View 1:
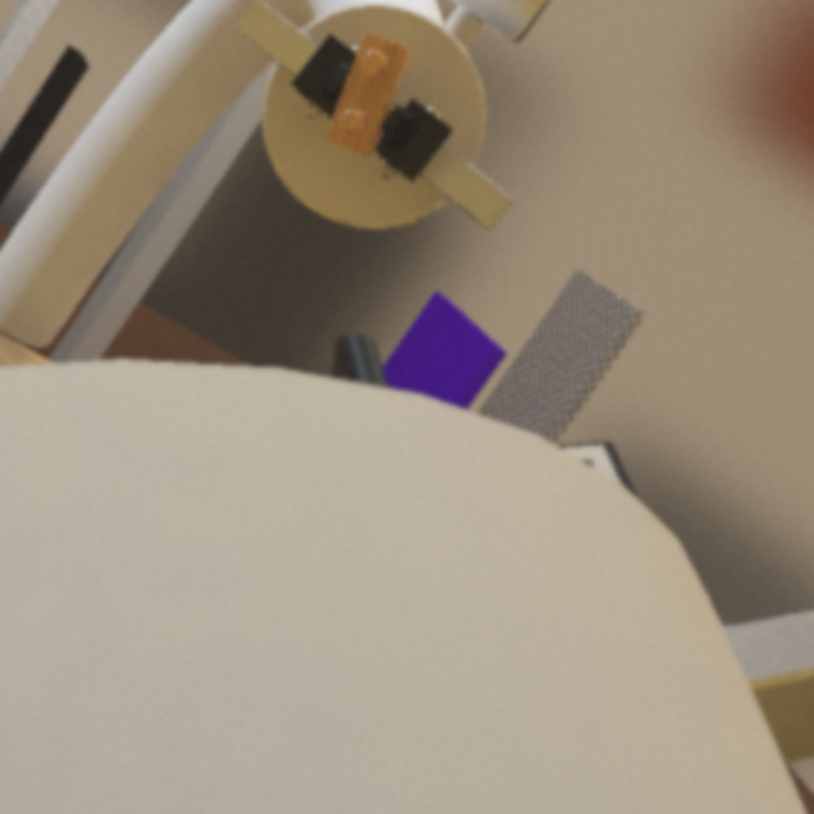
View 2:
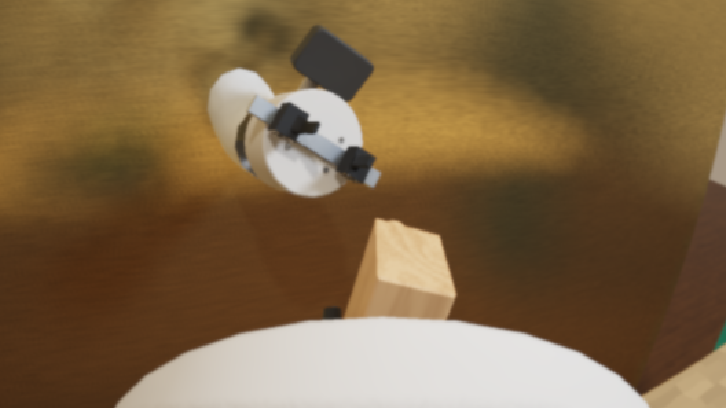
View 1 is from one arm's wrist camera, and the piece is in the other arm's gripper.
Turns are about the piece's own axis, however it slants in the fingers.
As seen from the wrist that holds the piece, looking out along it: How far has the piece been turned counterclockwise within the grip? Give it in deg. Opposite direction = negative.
-17
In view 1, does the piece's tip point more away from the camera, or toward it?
toward
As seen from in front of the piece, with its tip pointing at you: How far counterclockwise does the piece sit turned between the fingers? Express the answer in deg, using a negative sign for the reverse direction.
17
